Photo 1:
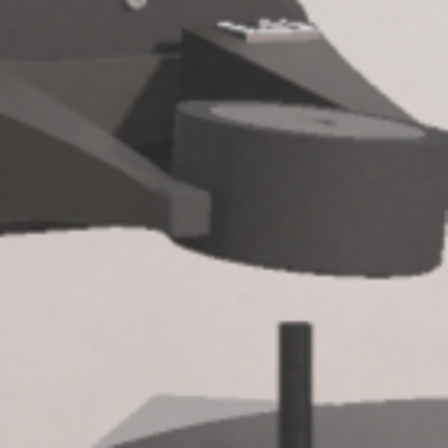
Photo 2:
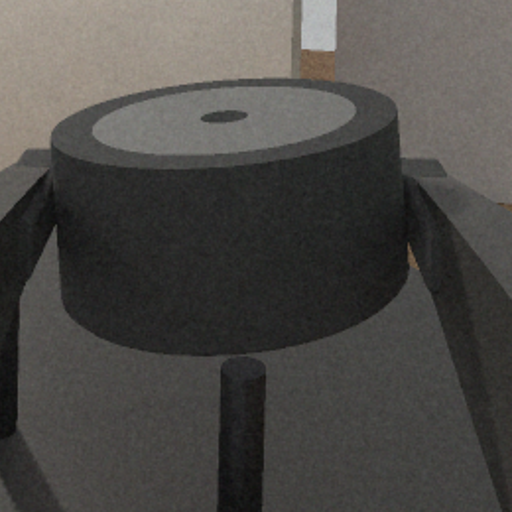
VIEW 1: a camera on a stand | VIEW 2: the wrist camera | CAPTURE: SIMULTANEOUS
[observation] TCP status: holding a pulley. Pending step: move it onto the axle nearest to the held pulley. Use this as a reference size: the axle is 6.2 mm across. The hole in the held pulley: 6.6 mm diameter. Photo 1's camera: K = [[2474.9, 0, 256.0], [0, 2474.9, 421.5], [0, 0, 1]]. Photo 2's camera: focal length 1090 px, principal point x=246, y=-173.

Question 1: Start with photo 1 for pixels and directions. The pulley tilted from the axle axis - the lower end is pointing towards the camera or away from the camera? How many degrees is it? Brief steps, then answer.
If it were straight, the pulley would be seen about 80° from end-on
It's seen about 81° from end-on
Its back end leans 81 - 80 = 1° away from the camera, so its lower end points towards the camera
Final answer: 1 degree towards
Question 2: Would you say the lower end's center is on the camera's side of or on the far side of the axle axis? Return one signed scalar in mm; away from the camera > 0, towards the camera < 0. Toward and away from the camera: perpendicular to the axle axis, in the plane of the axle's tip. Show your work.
Photo 1: lower end at x=302, y=250, axle at x=295, y=324
Photo 2: lower end at x=236, y=277, axle at x=243, y=368
Let g be the gap along the axis, d the offset away from photo 1's camera, and s the offset to the right in photo 1
s ≈ 1.2 mm
In photo 1 it looks 12.4 mm out along the axis: 0.98 g + 0.2 d = 12.4
In photo 2 it looks 11.1 mm out along the axis: 0.88 g - 0.42 d + 0.2 s = 11.1
Solving: g = 12.6 mm, d = 0.5 mm
Final answer: 0.5
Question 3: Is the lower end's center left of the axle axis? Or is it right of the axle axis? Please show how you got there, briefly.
Lower end at x=302, y=250, axle at x=295, y=324
Gap along the axis ≈ 12.6 mm
Pushed straight on, it lands at x=302, y=323
Its miss has a component of 7.0 px right
Scale that way ≈ 5.89 px/mm
Offset = 7.0 / 5.89 = 1.2 mm
Final answer: Right
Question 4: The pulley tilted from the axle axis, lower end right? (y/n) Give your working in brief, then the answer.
Lower end at x=302, y=250
20 mm back along its center line: x=316, y=133
If it were straight, that would be at x=303, y=132
The difference has a component of 13.1 px right
At about 5.99 px/mm, that's 13.1 / 5.99 = 2.2 mm
Its back end leans asin(2.2 / 20) = 6° that way, so its lower end points left
Final answer: No
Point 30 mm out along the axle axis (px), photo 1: x=295, y=148
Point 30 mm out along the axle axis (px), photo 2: x=249, y=151
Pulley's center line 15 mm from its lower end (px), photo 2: x=228, y=167
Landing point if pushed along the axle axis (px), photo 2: x=233, y=368
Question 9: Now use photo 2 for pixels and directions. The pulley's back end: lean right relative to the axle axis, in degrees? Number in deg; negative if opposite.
-6
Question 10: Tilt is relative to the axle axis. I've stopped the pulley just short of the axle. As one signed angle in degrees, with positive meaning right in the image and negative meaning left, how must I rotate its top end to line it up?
6°
